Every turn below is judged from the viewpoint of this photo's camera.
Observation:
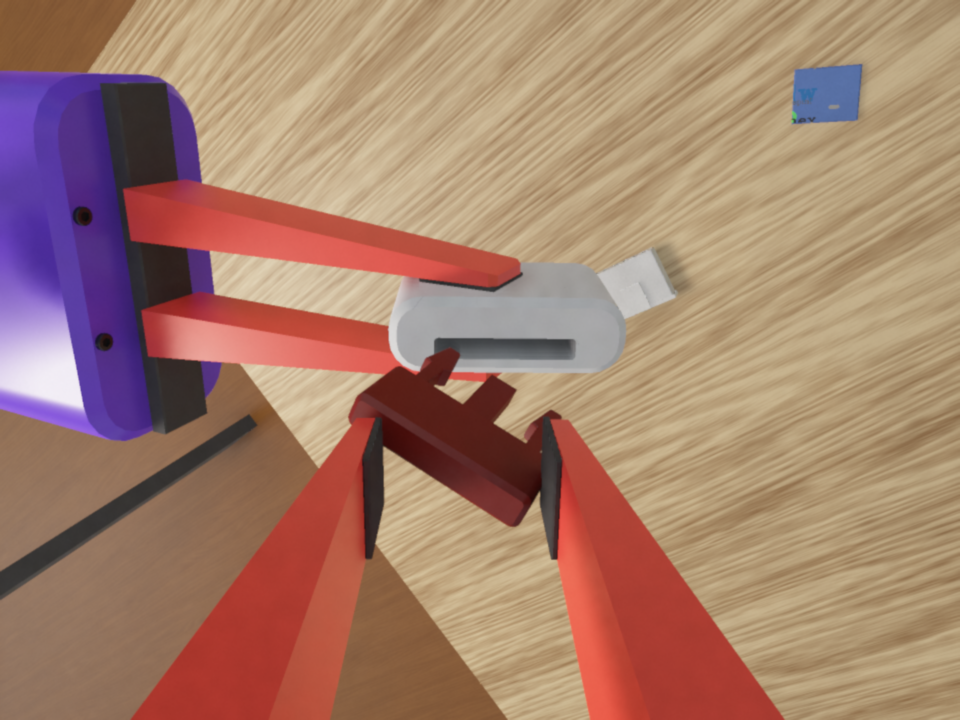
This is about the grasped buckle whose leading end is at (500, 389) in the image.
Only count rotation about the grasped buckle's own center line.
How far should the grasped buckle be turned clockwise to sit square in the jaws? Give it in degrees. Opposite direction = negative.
-25
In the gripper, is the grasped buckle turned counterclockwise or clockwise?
Clockwise
